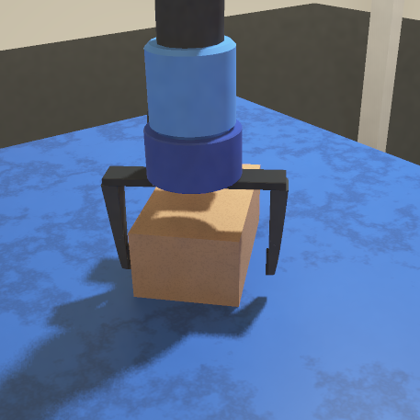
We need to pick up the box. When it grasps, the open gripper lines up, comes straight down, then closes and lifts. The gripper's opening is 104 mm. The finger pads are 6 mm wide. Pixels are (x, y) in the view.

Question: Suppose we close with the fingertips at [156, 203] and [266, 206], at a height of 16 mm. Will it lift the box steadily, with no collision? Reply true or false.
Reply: true
